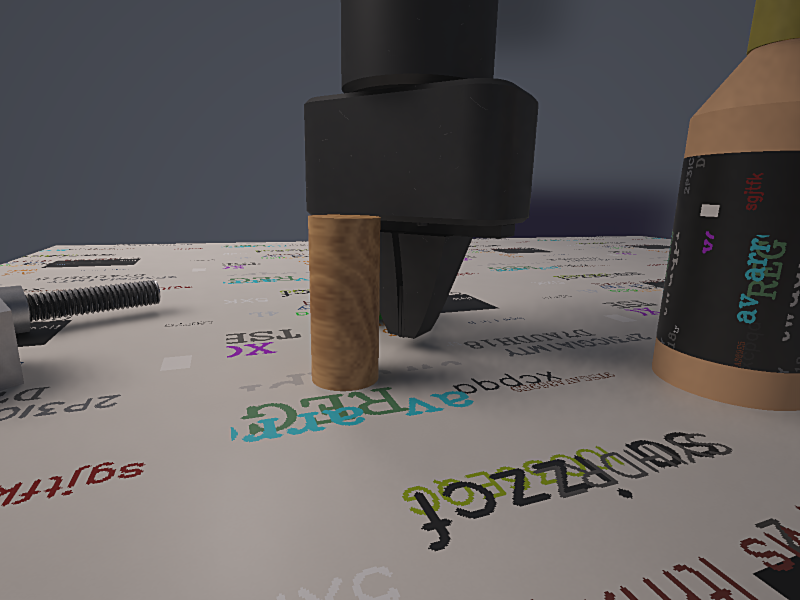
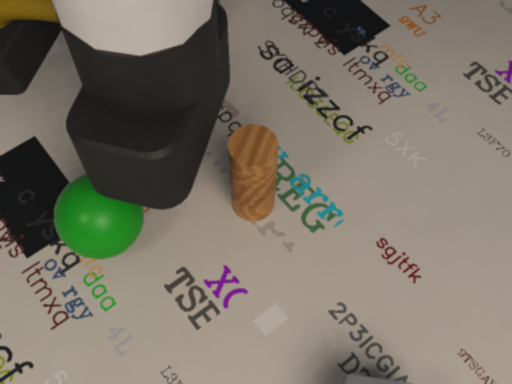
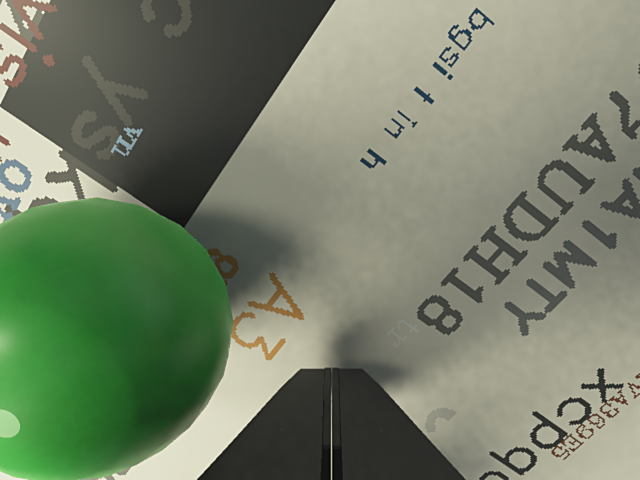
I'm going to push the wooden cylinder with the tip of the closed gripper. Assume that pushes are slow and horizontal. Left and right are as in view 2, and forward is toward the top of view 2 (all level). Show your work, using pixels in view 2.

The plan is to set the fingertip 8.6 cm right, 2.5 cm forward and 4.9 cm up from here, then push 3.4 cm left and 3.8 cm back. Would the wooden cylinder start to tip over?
Center of mass: (253, 175)
Path: (313, 101) to (255, 156)
The push is 5.5 cm up, and the edge of the base is 1.4 cm past the center of mass.
Tipping takes table friction over about 0.3, and most tables have more.
Answer: Yes.
